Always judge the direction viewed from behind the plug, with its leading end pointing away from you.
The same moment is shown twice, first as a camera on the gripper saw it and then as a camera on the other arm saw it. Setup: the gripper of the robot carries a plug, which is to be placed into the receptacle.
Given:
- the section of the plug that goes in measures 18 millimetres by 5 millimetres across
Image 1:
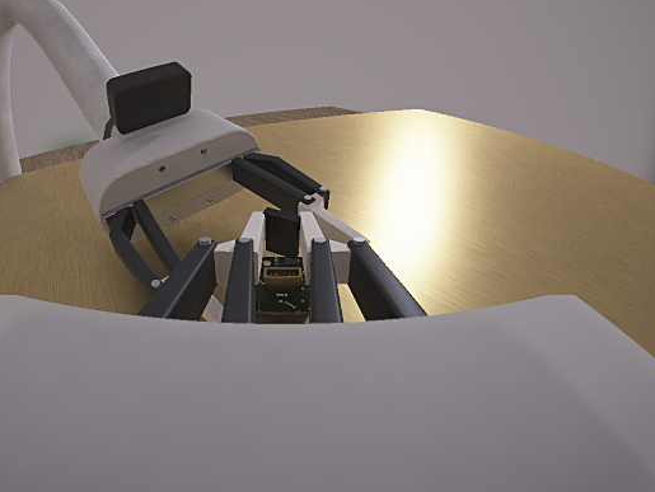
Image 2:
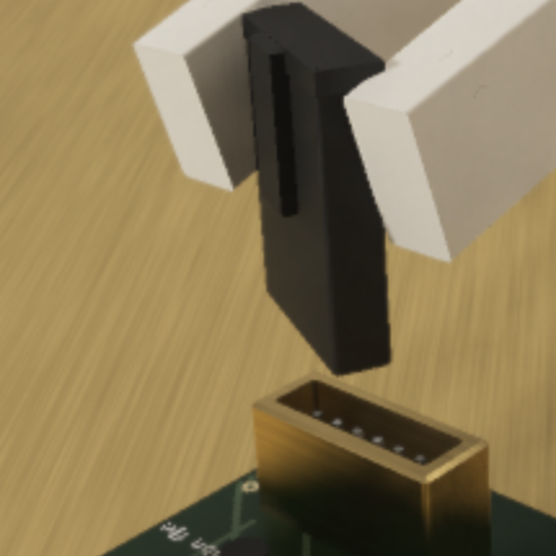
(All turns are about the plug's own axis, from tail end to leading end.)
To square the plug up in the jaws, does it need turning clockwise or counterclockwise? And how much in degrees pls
Counterclockwise, 26°
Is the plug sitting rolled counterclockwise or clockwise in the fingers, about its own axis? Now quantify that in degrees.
Clockwise, 26°
